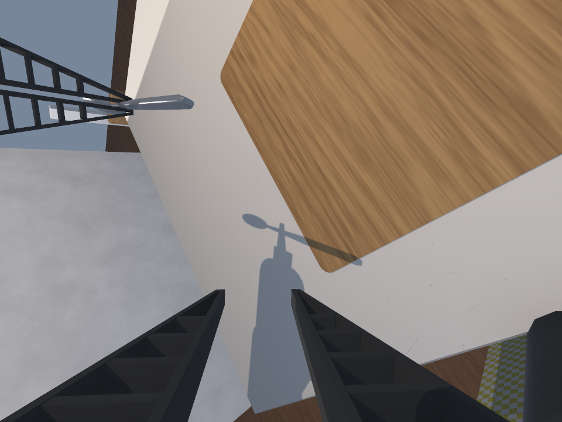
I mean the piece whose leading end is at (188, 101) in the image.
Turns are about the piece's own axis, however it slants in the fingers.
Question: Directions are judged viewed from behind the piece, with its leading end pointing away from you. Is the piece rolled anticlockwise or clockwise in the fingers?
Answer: Anticlockwise

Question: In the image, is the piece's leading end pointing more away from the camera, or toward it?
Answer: Toward

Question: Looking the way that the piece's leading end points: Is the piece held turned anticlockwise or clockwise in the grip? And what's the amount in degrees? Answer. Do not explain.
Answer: Anticlockwise, 17 deg
